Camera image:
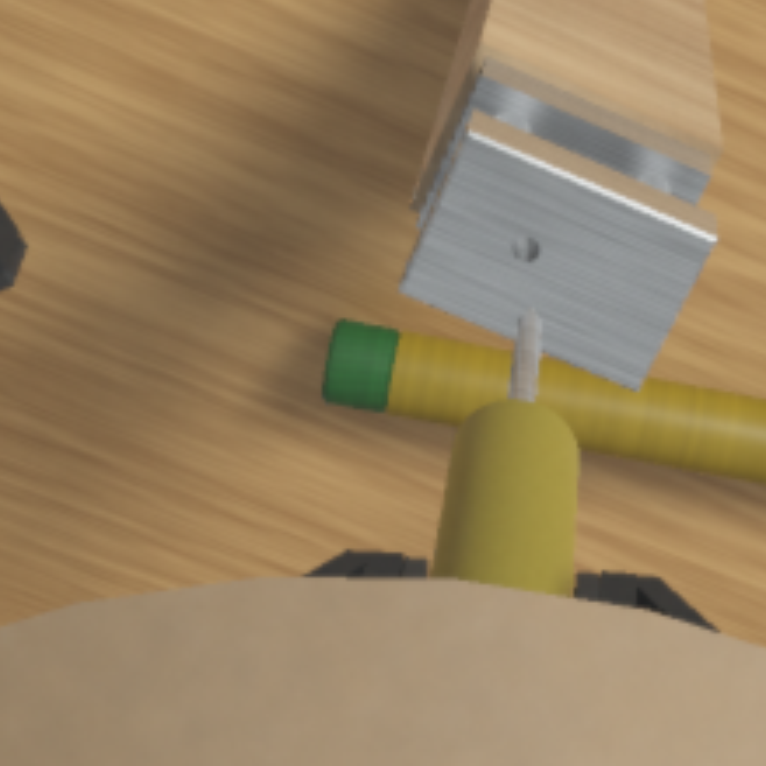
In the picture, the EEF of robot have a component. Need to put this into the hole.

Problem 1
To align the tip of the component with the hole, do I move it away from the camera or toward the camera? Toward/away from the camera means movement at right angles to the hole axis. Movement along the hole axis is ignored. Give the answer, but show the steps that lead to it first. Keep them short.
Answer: Tip at [531, 308], hole at [526, 249]
Gap along the axis ≈ 16.4 mm
Pushed straight in, it lands at [538, 245]
Its miss has a component of 5.3 px toward the camera
Scale that way ≈ 8.74 px/mm
Offset = 5.3 / 8.74 = 0.6 mm
Answer: away
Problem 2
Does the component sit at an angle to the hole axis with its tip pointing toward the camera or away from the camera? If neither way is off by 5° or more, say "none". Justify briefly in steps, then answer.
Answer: If it were straight, the component would be seen about 24° from end-on
It's seen about 25° from end-on
Its tail end leans 25 - 24 = 1° away from the camera, so its tip points toward the camera
Answer: none
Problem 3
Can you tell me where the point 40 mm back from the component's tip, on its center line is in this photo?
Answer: [508, 517]
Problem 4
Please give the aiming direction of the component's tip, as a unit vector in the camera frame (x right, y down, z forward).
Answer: [0.04, -0.49, 0.87]
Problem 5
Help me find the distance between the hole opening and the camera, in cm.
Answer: 19.8 cm
